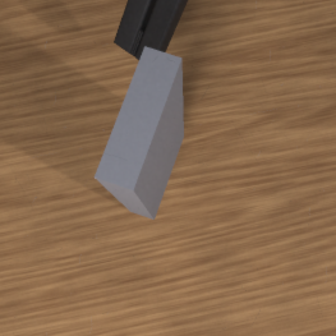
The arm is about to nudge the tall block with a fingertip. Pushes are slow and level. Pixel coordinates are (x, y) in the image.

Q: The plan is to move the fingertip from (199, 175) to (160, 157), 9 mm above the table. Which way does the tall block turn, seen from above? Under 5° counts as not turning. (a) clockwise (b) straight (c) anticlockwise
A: c
